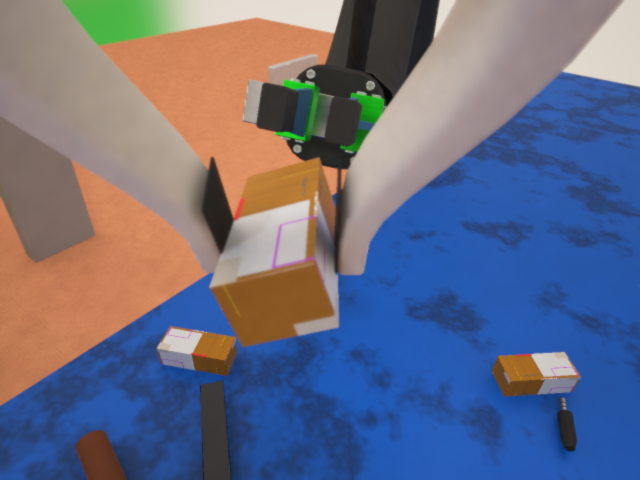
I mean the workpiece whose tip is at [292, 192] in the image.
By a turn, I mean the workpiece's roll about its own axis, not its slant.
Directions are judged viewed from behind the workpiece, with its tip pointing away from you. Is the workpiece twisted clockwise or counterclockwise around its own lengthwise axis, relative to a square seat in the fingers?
counterclockwise

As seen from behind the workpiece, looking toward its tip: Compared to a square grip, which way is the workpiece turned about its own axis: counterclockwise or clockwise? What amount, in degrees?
counterclockwise, 17 degrees
